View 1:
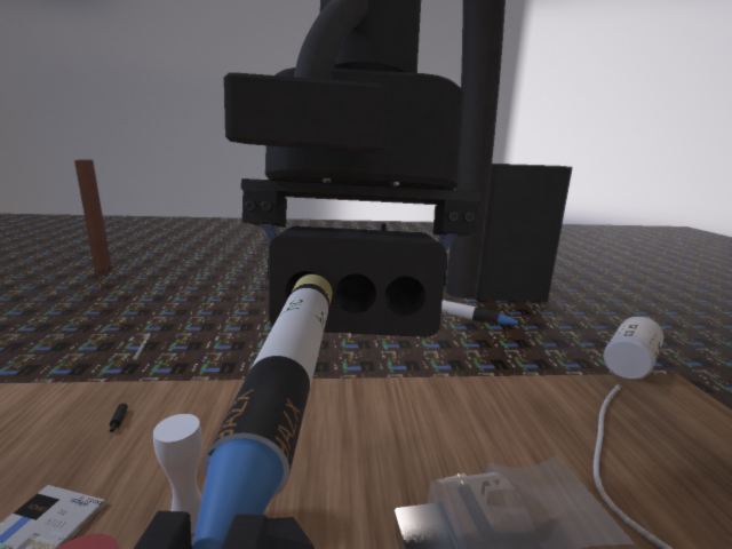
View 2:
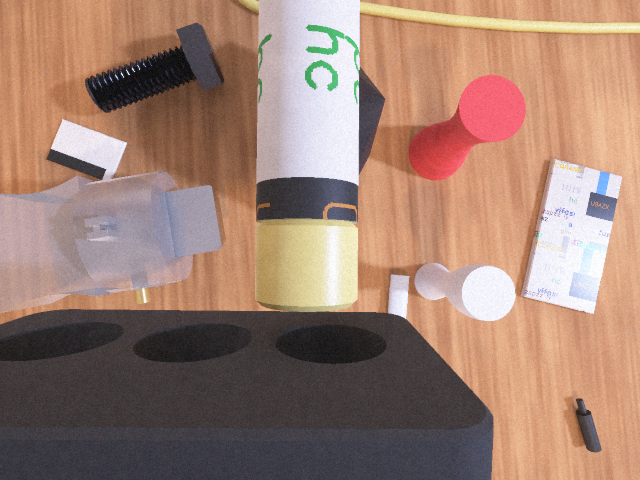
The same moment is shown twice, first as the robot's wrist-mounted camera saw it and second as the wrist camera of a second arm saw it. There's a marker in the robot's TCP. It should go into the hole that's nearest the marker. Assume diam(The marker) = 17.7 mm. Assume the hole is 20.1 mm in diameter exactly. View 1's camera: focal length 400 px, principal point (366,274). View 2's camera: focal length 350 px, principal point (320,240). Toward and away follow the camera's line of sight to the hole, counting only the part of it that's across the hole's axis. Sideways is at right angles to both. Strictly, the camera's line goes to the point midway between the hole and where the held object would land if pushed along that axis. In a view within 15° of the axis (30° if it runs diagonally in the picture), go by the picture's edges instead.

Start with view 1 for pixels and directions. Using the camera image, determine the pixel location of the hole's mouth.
(306,291)
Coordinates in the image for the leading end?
(313,291)
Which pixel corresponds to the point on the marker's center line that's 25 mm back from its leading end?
(305,312)
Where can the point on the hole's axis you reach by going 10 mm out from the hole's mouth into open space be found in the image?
(303,296)
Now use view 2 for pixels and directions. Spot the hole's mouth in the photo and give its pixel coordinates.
(330,340)
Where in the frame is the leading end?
(306,303)
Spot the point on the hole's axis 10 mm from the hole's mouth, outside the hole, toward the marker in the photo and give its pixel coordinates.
(331,286)
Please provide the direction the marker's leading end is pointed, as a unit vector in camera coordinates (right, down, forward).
[-0.01, 1.00, -0.02]
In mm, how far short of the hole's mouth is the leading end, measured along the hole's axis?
7 mm
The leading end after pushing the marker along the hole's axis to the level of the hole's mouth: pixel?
(305,344)
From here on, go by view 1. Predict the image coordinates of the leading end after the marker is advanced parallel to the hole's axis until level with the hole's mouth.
(315,288)
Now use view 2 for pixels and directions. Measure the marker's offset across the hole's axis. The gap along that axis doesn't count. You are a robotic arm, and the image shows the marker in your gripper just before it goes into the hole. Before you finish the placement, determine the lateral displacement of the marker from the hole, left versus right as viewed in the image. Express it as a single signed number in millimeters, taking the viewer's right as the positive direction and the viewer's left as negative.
-4 mm
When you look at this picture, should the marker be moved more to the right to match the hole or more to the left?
right
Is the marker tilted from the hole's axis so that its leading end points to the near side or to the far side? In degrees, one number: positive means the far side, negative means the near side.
-4
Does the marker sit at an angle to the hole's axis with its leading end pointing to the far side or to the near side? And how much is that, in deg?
4° to the near side
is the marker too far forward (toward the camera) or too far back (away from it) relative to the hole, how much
too far forward, 2 mm
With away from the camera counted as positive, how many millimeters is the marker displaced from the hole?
-2 mm
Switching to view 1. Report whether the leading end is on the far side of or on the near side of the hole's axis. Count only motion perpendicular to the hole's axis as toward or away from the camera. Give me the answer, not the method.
near side
